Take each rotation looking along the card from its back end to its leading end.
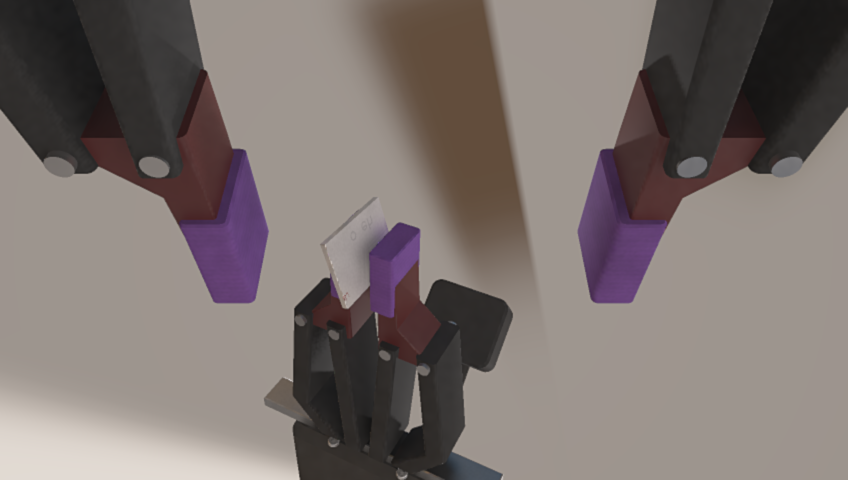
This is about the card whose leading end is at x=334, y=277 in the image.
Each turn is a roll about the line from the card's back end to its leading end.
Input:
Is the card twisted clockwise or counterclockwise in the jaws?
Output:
clockwise
